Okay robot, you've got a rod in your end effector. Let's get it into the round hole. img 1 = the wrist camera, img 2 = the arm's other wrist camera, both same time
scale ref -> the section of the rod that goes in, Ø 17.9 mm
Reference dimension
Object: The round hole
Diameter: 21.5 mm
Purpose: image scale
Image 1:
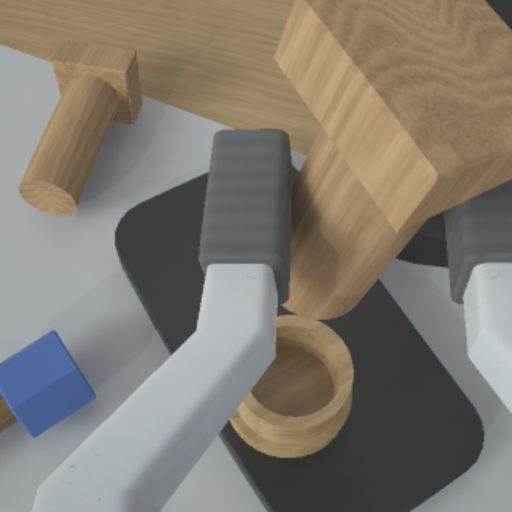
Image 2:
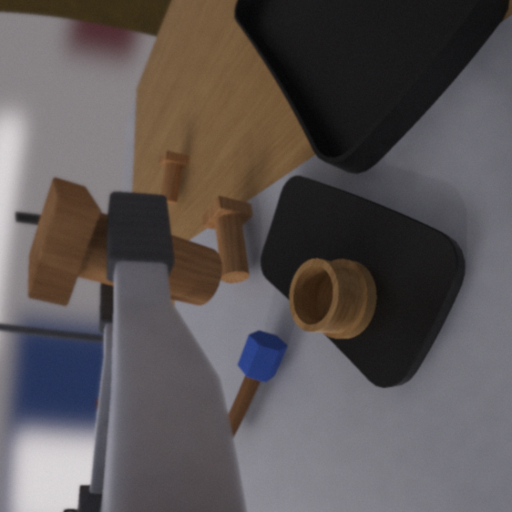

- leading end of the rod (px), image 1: (314,268)
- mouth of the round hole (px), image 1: (293,370)
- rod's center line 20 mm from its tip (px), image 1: (356,203)
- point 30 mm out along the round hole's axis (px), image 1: (305,315)
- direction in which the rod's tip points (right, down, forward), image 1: [-0.32, 0.52, 0.79]
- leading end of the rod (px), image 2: (203,276)
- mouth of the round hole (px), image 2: (312,294)
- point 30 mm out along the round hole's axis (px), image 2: (246,286)
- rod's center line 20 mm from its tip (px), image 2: (145,260)
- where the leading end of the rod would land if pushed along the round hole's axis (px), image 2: (311,291)
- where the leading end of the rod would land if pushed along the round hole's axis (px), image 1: (293,364)
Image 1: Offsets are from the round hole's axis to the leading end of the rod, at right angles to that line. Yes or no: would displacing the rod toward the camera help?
Yes
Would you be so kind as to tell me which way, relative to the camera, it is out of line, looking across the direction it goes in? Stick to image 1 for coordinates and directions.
Away from the camera
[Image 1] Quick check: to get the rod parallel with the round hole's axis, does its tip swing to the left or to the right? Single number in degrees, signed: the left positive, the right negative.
-11
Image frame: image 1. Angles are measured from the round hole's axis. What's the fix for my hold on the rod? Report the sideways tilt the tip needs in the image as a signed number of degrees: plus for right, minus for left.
11°
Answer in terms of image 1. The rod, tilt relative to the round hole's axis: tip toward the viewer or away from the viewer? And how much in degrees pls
3° toward
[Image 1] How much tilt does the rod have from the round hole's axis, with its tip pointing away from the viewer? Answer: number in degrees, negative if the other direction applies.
-3
